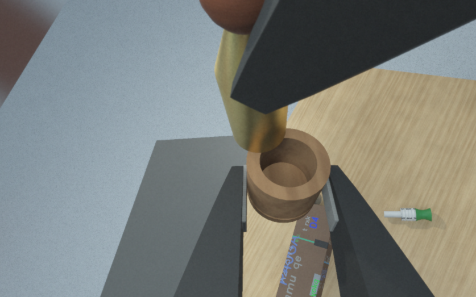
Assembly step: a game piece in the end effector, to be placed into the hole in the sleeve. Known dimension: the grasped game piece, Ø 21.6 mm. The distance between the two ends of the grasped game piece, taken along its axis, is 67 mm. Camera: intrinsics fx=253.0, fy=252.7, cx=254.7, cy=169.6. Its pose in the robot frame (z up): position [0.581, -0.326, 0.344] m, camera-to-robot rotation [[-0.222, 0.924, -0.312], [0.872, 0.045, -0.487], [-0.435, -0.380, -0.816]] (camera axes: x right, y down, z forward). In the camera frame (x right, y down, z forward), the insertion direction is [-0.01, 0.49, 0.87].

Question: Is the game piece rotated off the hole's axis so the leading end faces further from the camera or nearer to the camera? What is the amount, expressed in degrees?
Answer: 8 degrees further

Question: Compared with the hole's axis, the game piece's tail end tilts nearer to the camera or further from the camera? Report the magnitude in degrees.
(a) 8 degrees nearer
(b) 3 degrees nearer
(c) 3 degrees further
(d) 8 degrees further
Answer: a

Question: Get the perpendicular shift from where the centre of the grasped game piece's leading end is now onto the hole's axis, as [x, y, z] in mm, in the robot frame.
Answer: [10.2, 13.5, -4.1]

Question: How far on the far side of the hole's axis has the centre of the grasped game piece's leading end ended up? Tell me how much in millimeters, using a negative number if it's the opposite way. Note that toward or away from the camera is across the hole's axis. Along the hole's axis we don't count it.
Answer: 11.6

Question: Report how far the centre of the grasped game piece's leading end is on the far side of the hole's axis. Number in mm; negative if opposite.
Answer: 11.6

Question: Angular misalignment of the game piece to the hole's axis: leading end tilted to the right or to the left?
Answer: Right

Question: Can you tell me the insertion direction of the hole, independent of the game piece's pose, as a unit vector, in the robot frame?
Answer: [0.18, -0.41, -0.89]

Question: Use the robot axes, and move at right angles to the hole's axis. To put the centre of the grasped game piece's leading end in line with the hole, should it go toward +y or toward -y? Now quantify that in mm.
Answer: 13.5 mm +y
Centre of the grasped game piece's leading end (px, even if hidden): (259, 129)
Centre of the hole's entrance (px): (288, 161)
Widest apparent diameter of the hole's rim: 58 px
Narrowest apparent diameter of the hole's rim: 49 px
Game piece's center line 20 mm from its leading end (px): (255, 98)
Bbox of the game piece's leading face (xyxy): [234, 107, 284, 152]
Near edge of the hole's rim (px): (286, 187)
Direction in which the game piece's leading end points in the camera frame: [0.07, 0.37, 0.93]
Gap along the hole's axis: 3.0 mm
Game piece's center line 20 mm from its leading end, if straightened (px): (260, 91)
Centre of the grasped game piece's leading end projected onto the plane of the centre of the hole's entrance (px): (259, 133)
